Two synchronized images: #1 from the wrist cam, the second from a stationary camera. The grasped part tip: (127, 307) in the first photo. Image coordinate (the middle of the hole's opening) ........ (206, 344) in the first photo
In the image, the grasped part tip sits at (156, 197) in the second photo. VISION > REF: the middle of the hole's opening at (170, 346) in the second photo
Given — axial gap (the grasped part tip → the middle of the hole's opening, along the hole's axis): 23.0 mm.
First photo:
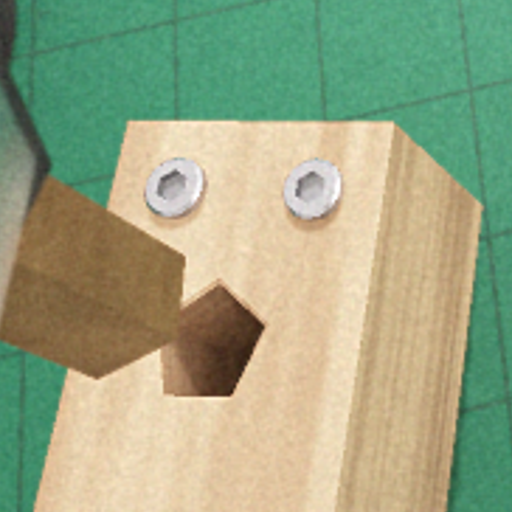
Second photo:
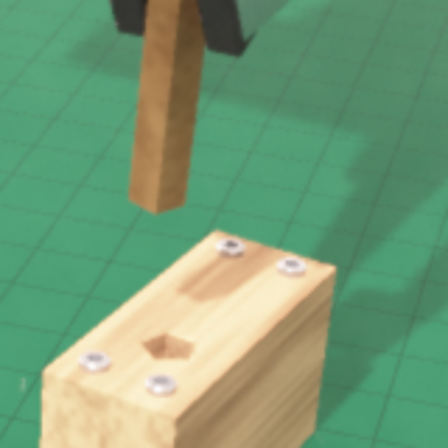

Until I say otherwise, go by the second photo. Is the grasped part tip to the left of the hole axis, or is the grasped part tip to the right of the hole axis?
Left

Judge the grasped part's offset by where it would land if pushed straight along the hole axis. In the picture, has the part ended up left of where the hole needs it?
Yes

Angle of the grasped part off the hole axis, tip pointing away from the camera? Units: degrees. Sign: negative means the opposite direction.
7

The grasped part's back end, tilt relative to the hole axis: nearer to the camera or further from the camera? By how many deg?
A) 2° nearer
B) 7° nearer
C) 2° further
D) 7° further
B

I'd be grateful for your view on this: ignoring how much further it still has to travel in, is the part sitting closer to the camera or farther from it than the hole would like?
farther

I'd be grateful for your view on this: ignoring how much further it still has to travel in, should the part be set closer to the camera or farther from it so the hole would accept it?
closer

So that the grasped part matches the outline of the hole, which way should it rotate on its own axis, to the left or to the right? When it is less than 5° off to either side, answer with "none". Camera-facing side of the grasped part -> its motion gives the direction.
Left

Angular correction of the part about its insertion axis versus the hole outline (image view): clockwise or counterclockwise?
clockwise

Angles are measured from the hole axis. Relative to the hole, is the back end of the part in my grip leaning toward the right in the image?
Yes

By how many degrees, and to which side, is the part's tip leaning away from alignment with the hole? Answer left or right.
2 degrees, left
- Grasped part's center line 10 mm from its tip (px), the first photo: (40, 263)
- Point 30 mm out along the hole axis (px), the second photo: (184, 161)
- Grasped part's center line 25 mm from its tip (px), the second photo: (174, 39)
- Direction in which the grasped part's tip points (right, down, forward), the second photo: [-0.09, 0.70, 0.70]
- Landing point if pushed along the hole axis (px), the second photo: (147, 336)
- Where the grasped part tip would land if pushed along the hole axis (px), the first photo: (259, 353)
